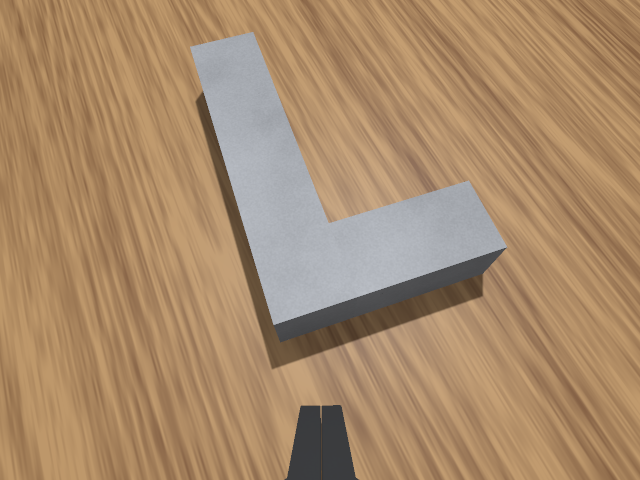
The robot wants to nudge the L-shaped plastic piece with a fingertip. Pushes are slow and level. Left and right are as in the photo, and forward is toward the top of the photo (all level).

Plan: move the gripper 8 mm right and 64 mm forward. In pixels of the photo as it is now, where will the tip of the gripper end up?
(341, 230)

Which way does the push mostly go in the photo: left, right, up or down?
up

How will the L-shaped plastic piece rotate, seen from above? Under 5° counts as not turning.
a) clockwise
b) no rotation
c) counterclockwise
c
